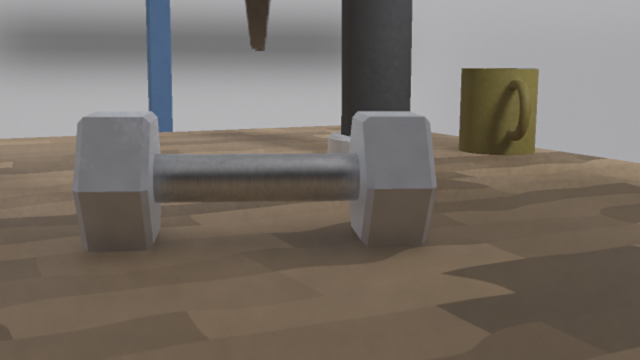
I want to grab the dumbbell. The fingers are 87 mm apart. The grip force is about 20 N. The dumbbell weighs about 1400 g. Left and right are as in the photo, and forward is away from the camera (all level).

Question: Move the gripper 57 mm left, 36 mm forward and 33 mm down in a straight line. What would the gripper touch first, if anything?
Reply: Nothing
